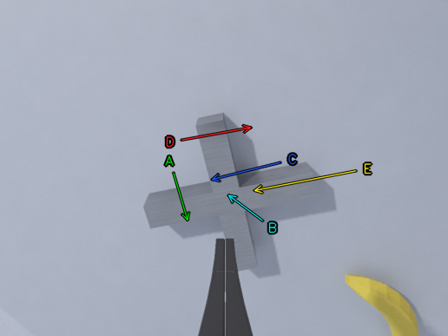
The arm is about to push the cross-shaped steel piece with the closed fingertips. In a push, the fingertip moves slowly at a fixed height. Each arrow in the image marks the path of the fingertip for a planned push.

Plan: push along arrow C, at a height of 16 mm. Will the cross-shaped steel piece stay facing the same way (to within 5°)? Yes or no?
No

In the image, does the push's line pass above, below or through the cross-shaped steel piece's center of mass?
Above it

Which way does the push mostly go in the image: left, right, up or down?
left
